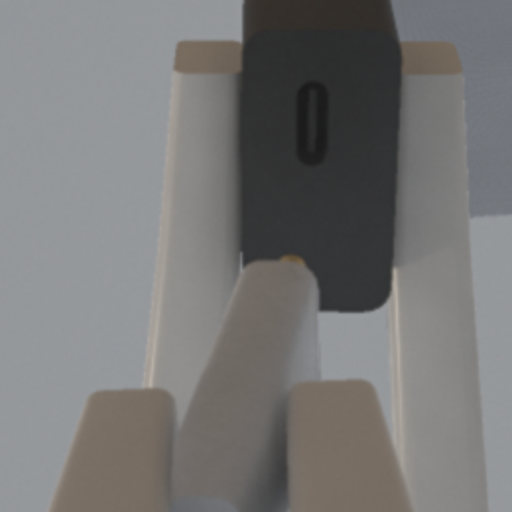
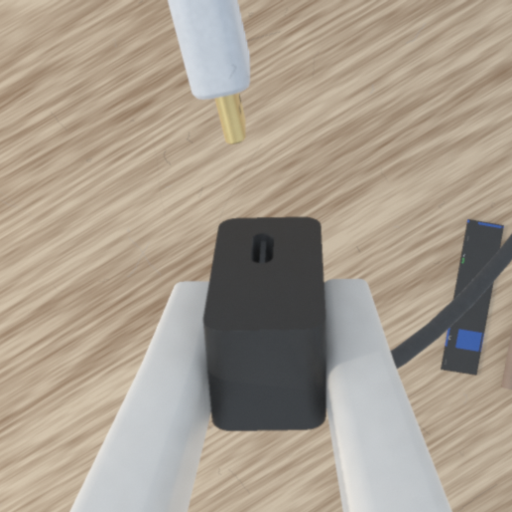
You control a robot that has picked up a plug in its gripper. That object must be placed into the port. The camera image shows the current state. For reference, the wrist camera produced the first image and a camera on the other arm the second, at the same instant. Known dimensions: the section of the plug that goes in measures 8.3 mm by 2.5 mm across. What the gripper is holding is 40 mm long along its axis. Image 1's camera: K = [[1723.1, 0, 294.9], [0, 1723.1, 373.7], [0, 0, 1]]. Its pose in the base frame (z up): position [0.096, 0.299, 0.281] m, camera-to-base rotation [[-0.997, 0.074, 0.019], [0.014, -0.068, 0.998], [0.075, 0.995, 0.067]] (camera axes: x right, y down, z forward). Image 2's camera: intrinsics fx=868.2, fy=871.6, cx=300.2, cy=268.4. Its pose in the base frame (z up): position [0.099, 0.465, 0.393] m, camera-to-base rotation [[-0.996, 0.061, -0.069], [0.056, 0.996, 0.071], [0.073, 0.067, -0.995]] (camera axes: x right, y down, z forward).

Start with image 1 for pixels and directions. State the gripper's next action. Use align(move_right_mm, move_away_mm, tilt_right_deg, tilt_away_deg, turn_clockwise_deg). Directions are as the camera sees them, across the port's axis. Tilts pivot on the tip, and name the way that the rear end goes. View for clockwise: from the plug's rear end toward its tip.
align(2.7, -8.0, 10, 0, 3)
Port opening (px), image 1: [312, 124]
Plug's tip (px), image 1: [293, 295]
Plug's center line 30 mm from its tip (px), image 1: [233, 479]
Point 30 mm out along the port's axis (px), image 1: [322, 259]
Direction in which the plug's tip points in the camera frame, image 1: [0.15, -0.50, 0.85]
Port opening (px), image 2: [262, 247]
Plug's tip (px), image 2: [236, 132]
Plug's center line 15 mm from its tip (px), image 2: [207, 11]
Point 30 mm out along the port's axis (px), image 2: [253, 39]
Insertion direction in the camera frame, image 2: [0.02, 0.86, 0.50]
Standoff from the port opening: 20.8 mm
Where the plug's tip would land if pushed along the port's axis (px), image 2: [244, 277]
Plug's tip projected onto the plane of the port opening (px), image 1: [289, 199]

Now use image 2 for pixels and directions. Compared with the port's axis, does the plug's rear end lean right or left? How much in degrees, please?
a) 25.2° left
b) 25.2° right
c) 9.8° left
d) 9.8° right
c

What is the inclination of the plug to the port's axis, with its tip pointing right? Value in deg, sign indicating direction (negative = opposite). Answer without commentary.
9.8

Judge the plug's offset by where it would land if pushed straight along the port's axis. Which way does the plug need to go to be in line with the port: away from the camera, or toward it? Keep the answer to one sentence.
It needs to go away from the camera.
